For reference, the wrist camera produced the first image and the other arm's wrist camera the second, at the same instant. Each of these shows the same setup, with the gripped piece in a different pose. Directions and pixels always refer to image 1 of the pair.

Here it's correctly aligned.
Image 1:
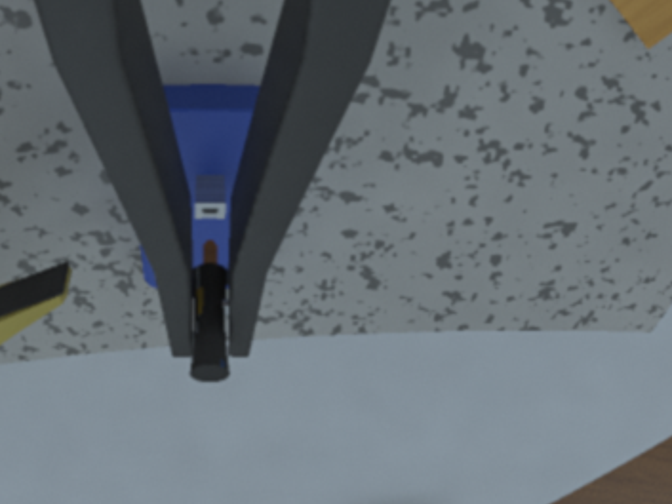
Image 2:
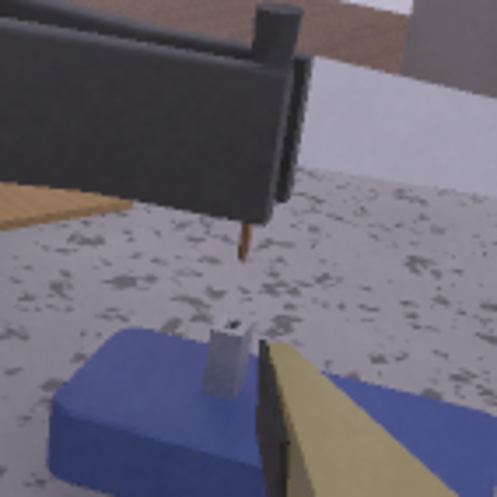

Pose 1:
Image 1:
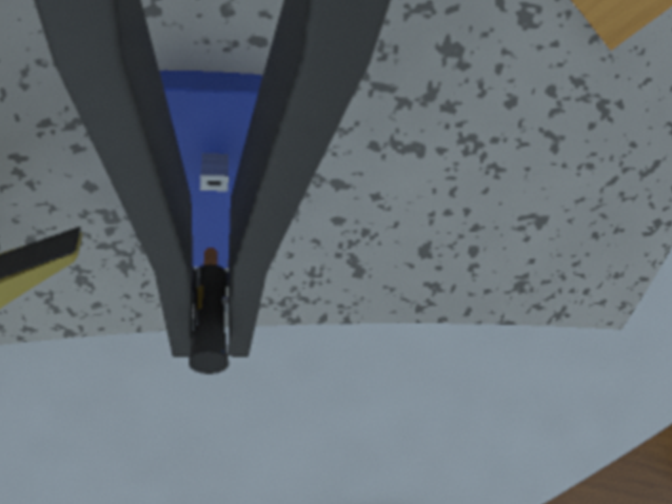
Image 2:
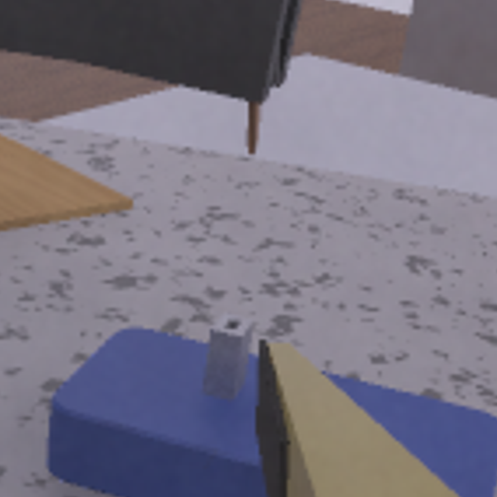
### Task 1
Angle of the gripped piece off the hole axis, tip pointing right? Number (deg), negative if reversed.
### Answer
0

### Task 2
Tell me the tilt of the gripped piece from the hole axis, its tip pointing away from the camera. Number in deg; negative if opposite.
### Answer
5

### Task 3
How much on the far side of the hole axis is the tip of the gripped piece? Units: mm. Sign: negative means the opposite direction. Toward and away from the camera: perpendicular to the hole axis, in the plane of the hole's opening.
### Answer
-0.8

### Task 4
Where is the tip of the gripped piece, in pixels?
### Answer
(211, 247)

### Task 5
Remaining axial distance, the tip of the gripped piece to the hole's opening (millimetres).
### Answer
29.6 mm

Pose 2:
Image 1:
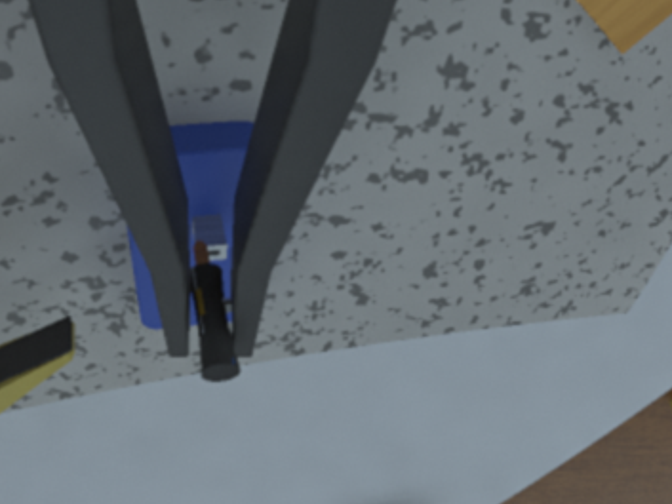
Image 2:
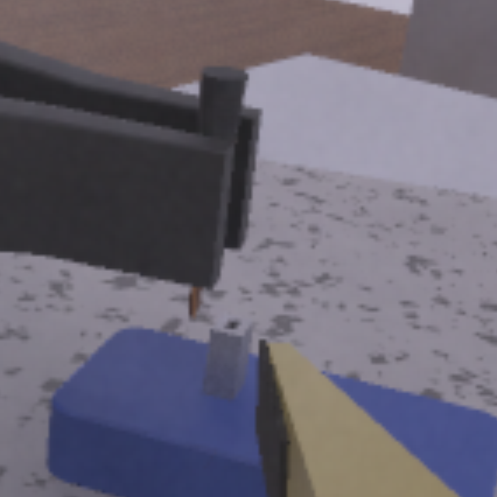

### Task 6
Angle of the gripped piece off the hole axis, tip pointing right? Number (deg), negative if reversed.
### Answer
0

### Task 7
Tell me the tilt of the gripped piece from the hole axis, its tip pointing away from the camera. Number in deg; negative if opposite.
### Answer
0

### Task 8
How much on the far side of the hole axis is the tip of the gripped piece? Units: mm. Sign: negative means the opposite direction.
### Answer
-6.5

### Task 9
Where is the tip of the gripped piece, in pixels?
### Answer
(199, 241)

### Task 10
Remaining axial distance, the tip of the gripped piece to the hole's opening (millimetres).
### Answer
1.2 mm
